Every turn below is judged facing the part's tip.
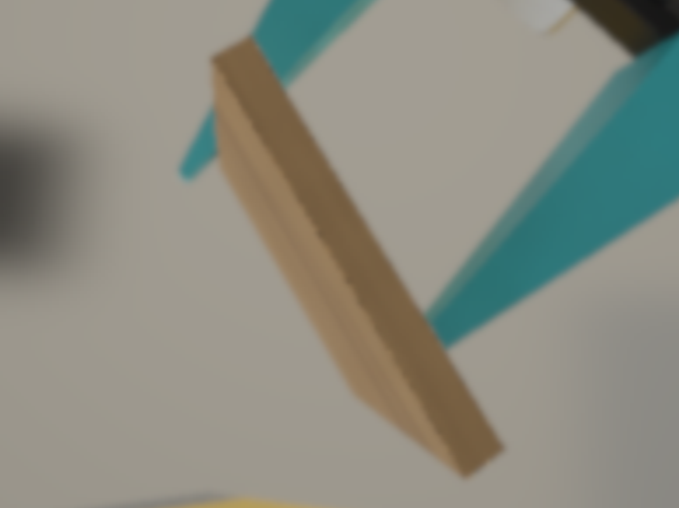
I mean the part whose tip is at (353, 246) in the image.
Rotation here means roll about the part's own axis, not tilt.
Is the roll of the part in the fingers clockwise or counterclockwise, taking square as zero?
clockwise
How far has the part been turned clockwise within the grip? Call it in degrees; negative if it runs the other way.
15
